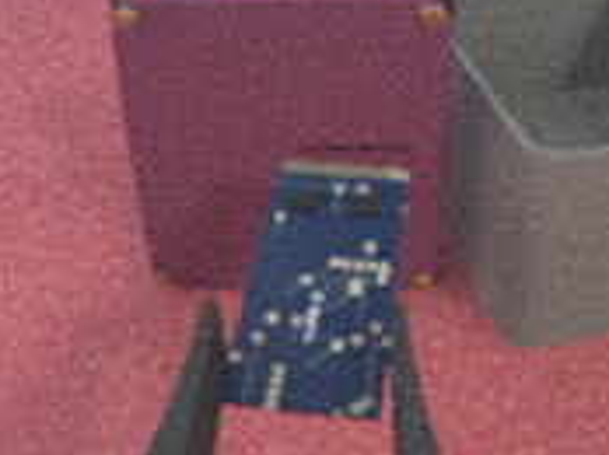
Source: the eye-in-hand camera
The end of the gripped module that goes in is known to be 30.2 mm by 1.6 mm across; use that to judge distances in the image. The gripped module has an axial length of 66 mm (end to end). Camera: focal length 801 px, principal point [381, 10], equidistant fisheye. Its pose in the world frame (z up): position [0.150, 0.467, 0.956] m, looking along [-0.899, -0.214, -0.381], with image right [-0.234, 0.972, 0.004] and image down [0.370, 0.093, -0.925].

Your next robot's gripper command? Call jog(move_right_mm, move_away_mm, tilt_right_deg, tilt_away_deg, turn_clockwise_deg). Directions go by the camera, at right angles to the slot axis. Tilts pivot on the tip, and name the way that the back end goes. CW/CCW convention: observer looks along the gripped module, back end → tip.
jog(3.0, 15.3, 7, -10, 0)
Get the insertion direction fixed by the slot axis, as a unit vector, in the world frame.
[-0.96, -0.26, 0.00]
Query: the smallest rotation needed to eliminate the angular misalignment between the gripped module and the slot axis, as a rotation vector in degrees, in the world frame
[3, -10, 7]
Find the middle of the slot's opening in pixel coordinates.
[355, 149]
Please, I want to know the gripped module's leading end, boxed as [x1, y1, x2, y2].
[280, 159, 408, 173]
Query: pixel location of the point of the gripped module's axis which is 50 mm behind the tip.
[310, 342]
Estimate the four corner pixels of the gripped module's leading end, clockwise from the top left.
[280, 159], [408, 168], [407, 173], [281, 164]
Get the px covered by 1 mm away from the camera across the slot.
3.0
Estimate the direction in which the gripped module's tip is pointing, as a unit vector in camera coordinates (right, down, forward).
[0.09, -0.53, 0.84]
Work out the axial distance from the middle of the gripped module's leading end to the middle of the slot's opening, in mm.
31.7 mm
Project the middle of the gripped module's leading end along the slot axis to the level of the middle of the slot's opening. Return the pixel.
[345, 101]
